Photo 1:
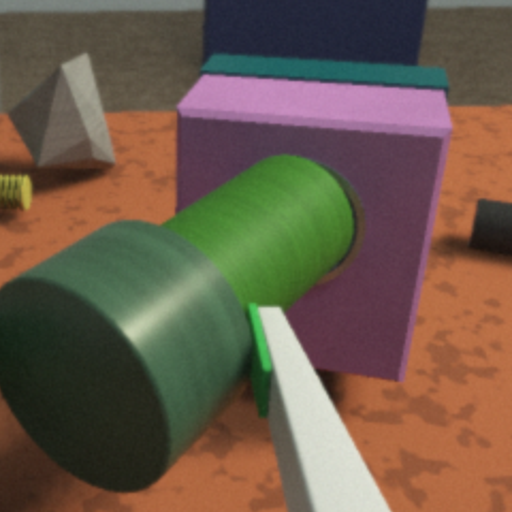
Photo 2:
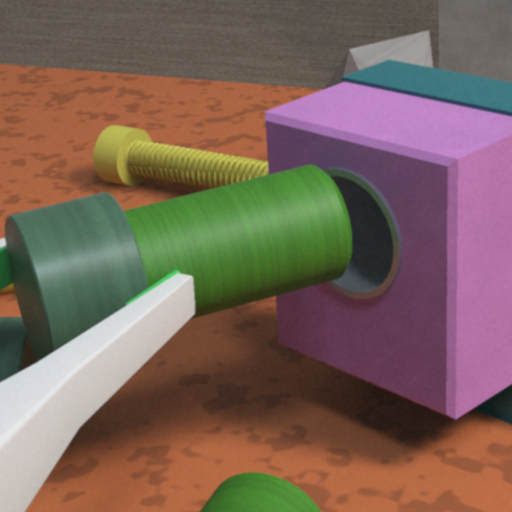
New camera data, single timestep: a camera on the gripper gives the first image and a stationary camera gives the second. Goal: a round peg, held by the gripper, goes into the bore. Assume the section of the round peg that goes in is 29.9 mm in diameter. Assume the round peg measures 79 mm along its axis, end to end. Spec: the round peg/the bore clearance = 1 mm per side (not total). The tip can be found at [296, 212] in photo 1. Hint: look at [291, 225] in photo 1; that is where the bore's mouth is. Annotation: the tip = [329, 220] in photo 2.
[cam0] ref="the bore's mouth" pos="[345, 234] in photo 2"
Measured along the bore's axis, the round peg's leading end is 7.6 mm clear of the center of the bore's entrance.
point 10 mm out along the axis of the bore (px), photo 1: [286, 243]
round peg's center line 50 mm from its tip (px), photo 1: [173, 309]
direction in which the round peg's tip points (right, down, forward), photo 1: [0.61, -0.41, 0.69]
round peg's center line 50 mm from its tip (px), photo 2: [143, 268]
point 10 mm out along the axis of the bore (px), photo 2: [319, 247]
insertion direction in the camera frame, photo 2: [0.76, -0.35, 0.55]
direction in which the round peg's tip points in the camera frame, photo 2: [0.94, -0.25, 0.23]
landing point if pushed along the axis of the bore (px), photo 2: [349, 211]
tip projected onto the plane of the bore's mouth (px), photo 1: [300, 200]
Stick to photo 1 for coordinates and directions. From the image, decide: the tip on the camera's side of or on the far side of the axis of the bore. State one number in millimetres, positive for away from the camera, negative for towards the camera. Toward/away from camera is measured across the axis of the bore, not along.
-7.2
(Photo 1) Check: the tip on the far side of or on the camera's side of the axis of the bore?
camera's side
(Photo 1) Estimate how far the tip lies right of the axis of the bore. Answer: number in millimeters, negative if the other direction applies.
0.5
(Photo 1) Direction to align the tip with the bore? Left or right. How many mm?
left, 0.5 mm
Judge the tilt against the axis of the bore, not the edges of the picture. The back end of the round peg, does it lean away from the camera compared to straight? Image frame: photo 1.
Yes
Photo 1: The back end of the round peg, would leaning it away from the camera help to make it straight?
No
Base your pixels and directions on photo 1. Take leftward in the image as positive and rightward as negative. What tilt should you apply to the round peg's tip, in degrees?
21°
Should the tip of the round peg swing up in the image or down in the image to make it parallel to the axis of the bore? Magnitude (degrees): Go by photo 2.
up, 10 degrees
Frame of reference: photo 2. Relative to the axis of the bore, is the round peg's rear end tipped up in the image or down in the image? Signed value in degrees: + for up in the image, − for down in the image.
10
